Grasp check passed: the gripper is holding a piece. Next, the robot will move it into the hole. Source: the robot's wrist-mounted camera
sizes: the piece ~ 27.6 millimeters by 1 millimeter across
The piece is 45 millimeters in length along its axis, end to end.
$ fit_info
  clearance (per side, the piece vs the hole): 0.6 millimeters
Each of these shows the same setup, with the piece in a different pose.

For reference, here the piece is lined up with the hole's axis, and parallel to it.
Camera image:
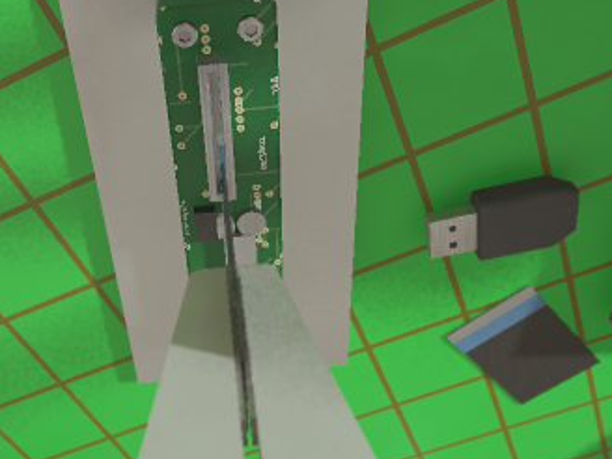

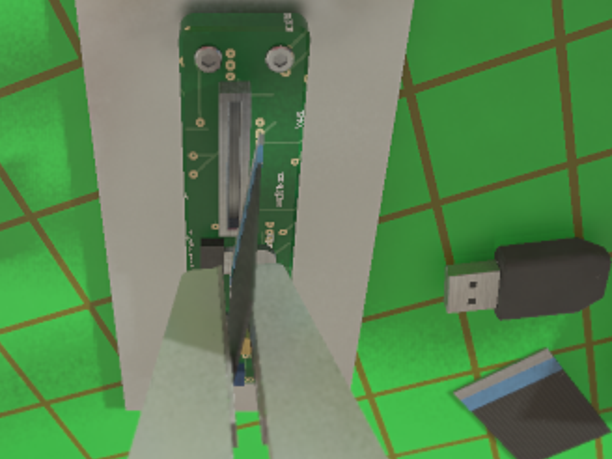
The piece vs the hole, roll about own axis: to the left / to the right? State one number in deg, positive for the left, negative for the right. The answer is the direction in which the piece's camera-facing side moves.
-9
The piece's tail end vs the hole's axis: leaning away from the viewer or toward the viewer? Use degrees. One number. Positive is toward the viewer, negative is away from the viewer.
0
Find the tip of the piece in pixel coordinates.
(247,197)
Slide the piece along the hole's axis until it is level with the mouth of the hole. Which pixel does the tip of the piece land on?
(246,173)
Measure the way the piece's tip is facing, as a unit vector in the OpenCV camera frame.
[0.08, -0.65, 0.75]
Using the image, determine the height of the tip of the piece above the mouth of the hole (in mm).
8.3 mm

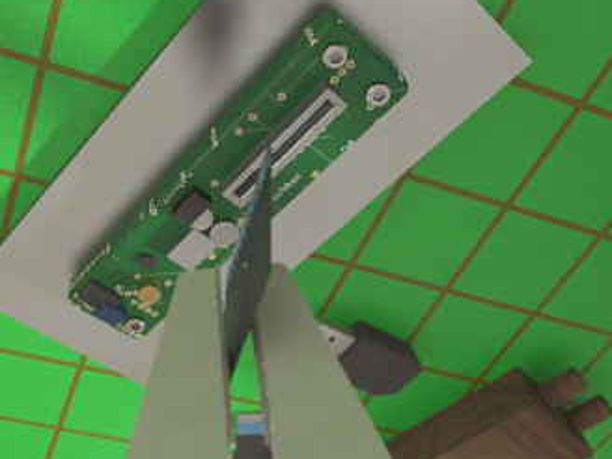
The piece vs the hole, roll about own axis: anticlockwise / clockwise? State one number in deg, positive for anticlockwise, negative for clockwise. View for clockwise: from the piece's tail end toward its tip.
+26
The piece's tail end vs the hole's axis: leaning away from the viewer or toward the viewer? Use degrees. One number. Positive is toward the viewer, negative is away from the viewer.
+10
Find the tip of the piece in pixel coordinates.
(248,211)
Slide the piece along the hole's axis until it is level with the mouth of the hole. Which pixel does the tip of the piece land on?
(240,156)
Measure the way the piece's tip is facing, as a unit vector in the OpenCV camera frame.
[0.07, -0.53, 0.84]
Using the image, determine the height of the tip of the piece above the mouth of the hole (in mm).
20.5 mm

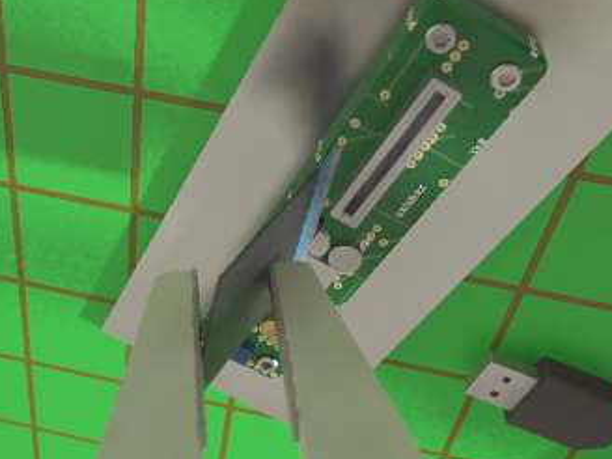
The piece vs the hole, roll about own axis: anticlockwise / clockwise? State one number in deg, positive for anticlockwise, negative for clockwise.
+16
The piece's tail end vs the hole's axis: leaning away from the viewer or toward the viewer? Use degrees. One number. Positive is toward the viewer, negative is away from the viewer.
+2
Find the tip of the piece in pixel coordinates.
(320,207)
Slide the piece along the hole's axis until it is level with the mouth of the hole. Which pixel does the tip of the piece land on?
(322,198)
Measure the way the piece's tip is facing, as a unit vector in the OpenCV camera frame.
[0.48, -0.54, 0.69]
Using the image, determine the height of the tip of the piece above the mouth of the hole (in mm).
3.2 mm

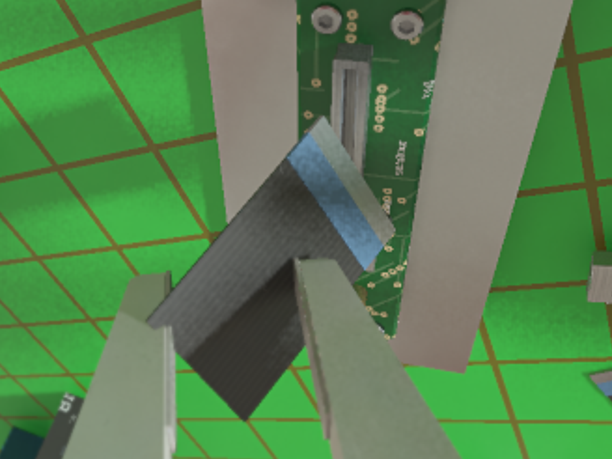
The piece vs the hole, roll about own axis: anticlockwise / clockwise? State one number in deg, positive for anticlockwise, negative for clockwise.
+31
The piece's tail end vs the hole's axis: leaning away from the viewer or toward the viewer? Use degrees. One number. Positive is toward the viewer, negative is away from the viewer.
-17
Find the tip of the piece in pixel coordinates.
(360,175)
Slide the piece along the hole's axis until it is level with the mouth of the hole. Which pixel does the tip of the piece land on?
(368,141)
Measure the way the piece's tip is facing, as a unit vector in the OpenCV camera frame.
[0.62, -0.74, 0.25]
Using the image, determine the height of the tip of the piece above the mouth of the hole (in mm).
9.4 mm

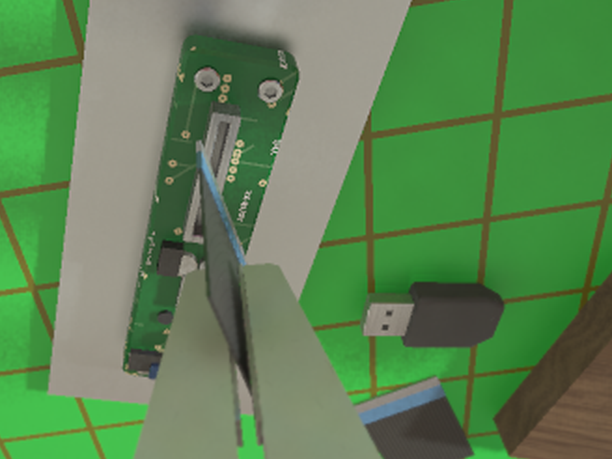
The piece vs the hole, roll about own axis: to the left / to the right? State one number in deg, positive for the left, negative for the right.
+31
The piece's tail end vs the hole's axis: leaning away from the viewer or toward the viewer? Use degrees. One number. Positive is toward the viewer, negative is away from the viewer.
+3
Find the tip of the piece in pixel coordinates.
(222,202)
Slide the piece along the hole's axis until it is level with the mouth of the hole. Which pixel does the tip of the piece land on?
(217,153)
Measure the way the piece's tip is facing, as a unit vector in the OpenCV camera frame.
[-0.04, -0.62, 0.78]
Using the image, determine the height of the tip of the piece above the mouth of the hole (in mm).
18.0 mm

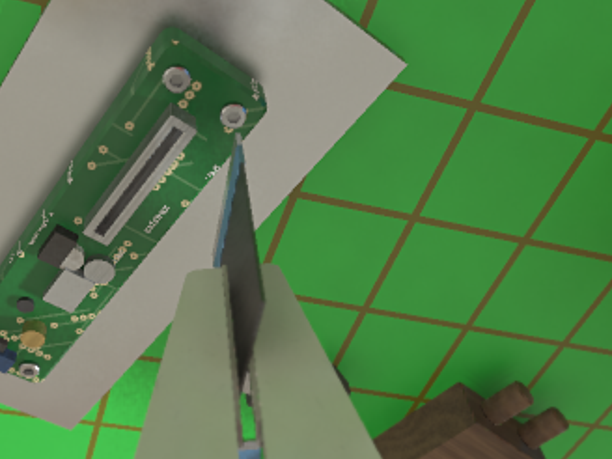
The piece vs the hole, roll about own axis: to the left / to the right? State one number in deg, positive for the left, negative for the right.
+27
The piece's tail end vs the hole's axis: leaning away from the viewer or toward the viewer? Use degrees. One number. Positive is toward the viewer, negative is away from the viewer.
0
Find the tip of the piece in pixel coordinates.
(225,197)
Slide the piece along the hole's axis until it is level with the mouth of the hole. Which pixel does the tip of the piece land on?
(223,177)
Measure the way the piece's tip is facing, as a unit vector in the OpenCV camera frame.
[-0.05, -0.66, 0.75]
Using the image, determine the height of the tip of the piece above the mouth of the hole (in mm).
6.8 mm

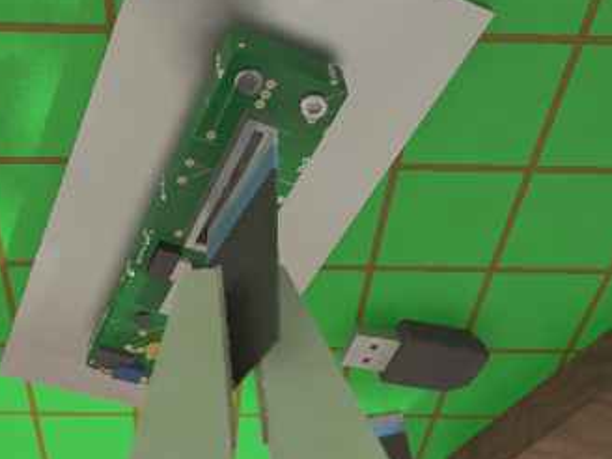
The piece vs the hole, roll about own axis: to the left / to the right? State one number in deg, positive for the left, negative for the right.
-2
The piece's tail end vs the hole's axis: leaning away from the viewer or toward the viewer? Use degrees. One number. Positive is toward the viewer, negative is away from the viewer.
-6
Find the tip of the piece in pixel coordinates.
(240,183)
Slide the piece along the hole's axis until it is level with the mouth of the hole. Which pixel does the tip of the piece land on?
(239,169)
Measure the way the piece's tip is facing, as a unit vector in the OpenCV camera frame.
[0.04, -0.77, 0.64]
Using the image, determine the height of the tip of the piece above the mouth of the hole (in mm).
4.3 mm
